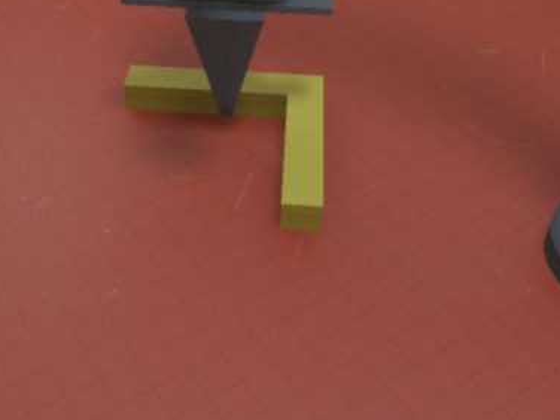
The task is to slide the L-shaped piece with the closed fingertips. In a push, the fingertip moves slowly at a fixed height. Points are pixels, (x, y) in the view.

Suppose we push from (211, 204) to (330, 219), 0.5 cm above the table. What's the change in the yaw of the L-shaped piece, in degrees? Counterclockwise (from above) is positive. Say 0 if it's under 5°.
19
